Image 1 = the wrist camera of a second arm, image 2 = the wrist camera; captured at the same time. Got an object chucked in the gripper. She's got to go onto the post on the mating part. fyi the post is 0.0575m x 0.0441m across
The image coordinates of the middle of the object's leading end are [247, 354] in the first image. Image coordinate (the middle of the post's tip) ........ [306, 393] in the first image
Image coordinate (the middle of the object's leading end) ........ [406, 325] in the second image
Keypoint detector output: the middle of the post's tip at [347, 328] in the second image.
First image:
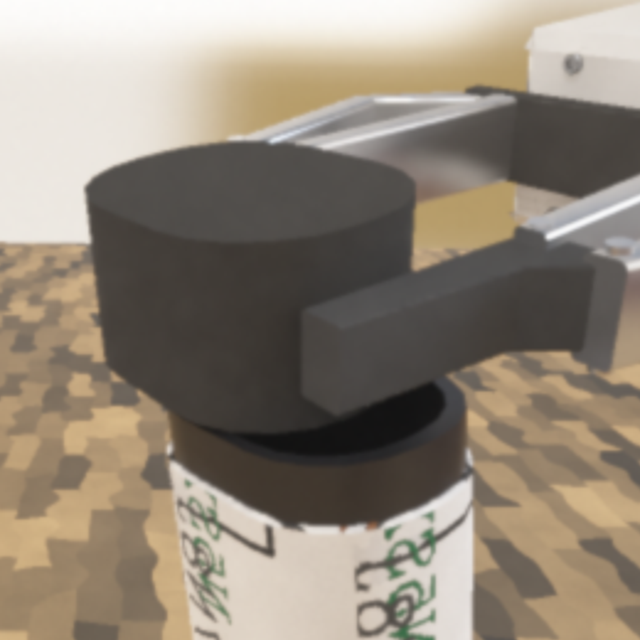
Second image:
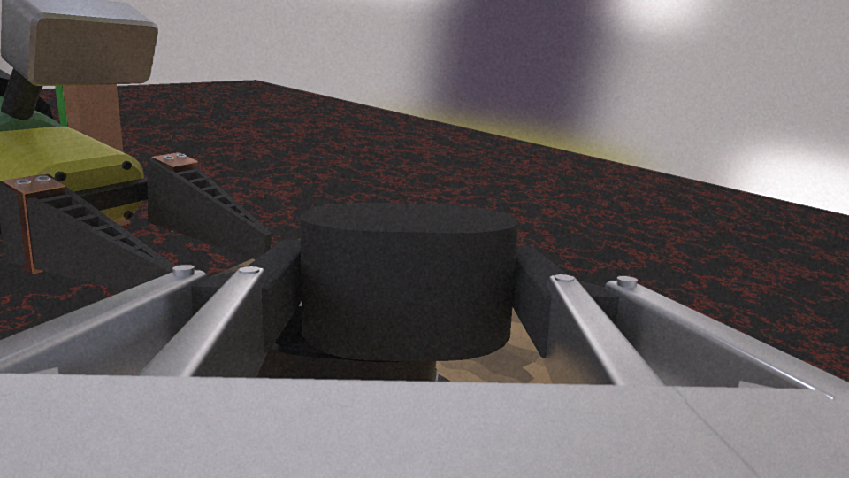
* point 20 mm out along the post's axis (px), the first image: [299, 292]
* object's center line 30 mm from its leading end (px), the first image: [241, 210]
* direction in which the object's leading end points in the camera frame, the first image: [0.11, 0.87, 0.49]
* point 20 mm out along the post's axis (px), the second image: [353, 266]
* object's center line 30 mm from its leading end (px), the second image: [409, 231]
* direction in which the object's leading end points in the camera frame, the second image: [-0.03, 0.98, 0.21]
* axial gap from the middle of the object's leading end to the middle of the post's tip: 3 mm
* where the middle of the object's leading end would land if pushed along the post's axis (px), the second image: [405, 334]
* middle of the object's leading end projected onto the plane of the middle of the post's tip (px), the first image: [248, 367]

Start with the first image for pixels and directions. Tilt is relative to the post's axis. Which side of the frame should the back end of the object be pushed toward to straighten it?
Left

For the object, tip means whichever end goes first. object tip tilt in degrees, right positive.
-3

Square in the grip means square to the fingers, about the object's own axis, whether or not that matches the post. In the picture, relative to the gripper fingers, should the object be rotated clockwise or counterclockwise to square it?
It should be rotated clockwise.

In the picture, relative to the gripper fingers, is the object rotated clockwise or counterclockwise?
It's rotated counterclockwise.

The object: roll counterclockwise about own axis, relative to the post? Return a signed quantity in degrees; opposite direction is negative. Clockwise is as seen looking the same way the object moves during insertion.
-1

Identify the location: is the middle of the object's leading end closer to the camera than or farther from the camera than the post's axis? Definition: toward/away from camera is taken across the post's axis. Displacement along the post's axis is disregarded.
farther

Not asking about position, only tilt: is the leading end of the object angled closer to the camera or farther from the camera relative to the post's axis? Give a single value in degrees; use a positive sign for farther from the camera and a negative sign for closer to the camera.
4
